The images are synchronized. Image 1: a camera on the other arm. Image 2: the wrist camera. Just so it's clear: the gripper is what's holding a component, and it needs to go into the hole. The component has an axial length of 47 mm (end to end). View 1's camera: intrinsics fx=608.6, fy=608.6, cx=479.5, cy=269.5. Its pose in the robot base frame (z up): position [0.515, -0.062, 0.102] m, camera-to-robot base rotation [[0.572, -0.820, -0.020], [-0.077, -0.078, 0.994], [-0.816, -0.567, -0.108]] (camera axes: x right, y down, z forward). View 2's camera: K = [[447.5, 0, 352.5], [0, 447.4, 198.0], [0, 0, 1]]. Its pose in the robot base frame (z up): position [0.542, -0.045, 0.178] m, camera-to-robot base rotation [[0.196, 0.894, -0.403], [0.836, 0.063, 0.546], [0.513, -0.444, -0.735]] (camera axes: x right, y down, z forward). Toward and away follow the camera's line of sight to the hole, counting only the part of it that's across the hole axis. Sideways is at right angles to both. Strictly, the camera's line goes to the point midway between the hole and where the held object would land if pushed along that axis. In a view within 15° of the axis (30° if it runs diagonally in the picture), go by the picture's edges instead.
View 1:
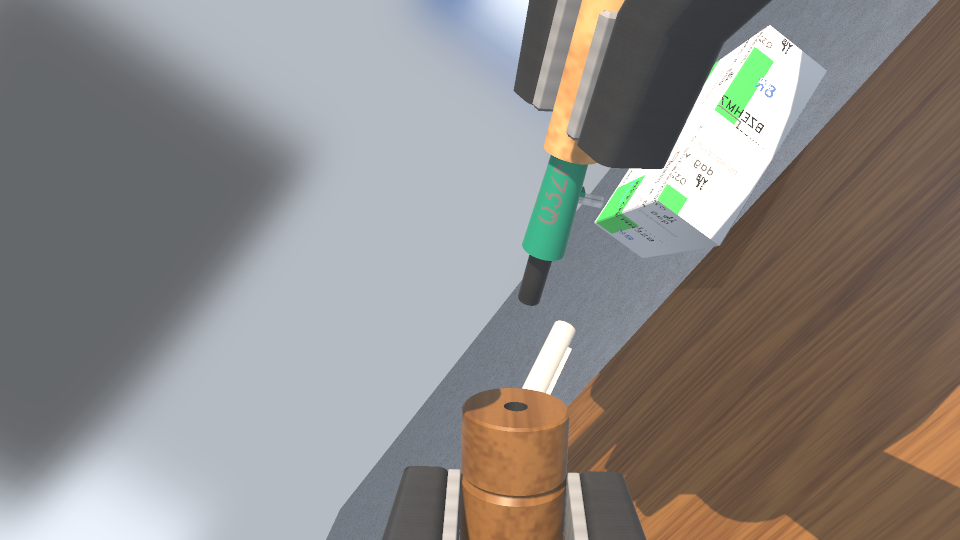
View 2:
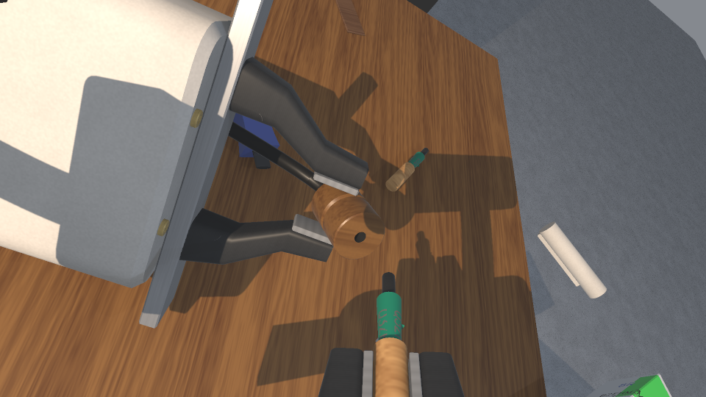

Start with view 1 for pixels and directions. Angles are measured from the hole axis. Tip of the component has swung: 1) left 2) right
1
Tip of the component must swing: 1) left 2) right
2
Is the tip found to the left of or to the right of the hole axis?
Right
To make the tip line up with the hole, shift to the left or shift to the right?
Left
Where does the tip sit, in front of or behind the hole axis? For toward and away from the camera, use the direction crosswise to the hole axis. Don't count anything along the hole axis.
Behind
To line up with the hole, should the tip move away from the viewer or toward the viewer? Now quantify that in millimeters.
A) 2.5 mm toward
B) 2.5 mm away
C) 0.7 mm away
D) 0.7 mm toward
A
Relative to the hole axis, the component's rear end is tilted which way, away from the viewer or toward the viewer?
Toward
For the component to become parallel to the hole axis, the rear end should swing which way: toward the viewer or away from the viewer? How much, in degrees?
Away, 22 degrees
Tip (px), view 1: [528, 299]
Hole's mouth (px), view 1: [515, 406]
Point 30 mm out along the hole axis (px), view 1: [522, 215]
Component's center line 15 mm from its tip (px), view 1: [553, 215]
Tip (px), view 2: [388, 276]
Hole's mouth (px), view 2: [360, 237]
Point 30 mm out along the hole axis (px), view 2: [406, 304]
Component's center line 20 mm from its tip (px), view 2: [389, 333]
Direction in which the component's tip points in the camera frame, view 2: [0.05, -0.52, 0.85]
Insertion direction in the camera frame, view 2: [-0.37, -0.48, 0.79]
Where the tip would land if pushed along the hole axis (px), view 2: [364, 242]
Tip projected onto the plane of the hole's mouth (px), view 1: [524, 401]
